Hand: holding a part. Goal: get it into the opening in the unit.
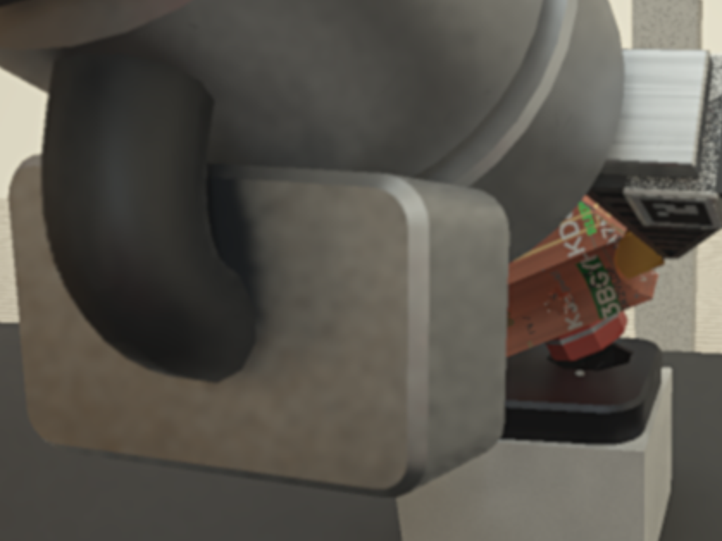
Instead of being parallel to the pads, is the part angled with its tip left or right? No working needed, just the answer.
right
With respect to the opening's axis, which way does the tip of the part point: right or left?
right
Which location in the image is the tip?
(592,341)
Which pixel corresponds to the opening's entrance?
(590,355)
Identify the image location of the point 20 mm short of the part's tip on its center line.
(561,278)
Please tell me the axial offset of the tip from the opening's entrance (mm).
4
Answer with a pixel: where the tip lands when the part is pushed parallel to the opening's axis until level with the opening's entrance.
(592,356)
